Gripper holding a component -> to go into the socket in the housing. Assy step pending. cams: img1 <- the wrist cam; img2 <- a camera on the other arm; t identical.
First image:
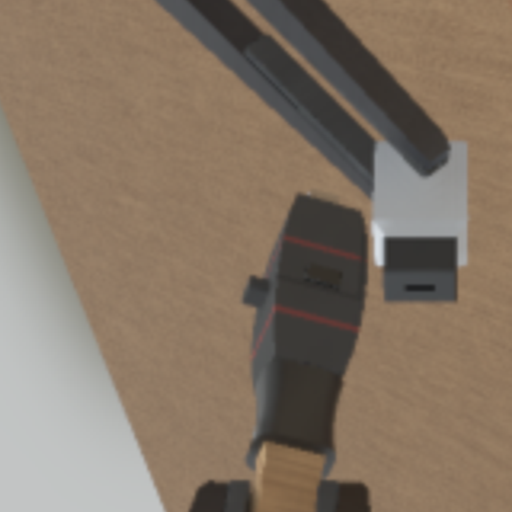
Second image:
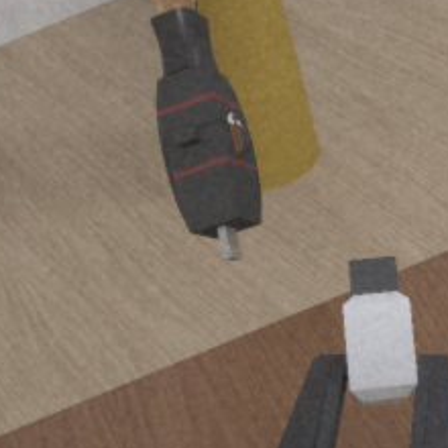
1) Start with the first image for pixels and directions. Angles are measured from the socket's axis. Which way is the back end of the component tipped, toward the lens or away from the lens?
Toward the lens

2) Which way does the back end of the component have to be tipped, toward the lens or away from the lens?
Away from the lens

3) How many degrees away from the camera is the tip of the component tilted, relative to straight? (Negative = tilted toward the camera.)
9°

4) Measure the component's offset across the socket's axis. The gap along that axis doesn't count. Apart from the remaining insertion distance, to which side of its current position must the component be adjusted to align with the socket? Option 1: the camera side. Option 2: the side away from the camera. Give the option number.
2

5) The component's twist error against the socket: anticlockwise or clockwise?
The twist error is clockwise.

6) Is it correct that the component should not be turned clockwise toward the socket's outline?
Yes

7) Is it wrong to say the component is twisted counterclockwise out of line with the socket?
Yes

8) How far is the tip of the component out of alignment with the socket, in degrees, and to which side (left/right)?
2 degrees, right

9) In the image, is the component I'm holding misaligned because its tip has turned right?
Yes

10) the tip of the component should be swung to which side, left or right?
left

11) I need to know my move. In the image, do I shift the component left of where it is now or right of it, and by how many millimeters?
Right of it, 13.6 mm

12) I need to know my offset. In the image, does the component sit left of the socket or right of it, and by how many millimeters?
Left of it, 13.6 mm

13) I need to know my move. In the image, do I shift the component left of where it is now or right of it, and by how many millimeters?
Right of it, 13.6 mm
